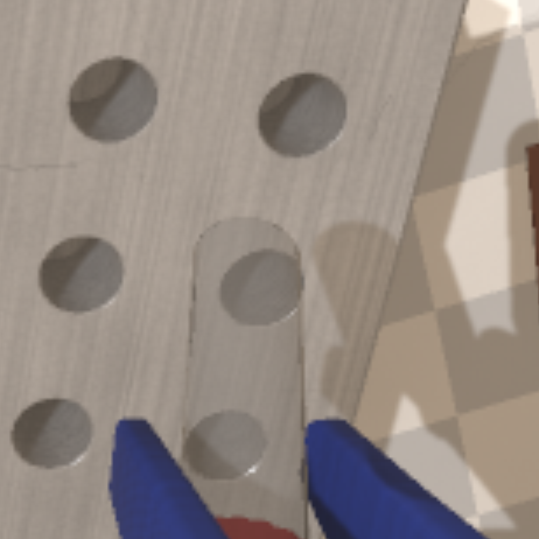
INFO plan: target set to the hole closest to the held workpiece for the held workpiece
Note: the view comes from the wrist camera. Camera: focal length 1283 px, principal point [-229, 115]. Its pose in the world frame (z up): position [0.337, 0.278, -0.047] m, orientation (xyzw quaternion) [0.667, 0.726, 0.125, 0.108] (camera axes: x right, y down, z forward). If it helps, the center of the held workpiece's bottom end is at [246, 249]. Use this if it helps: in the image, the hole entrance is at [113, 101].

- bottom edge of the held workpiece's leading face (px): [240, 281]
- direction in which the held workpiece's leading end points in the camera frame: [0.28, -0.62, 0.73]
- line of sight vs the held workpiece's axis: 44 degrees
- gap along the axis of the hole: 42 mm
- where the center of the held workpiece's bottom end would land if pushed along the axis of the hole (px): [117, 98]

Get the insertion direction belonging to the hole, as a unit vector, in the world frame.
[0.00, 0.00, -1.00]

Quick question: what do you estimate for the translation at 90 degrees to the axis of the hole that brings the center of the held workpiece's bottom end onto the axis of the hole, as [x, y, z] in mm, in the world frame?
[0.4, -0.4, 0.0]

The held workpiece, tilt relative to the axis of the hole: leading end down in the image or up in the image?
up

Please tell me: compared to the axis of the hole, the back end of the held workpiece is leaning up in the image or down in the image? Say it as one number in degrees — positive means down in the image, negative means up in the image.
20

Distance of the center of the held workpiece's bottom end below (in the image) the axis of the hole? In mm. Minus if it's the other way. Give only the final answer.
0

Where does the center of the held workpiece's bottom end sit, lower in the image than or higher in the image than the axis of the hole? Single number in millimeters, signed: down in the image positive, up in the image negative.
0

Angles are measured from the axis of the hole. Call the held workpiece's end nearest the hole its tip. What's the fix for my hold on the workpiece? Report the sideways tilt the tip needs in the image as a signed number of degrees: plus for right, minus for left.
-17°

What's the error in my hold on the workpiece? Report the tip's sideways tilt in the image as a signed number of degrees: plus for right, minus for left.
17°

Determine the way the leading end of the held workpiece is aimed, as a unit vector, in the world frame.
[-0.37, 0.26, -0.89]
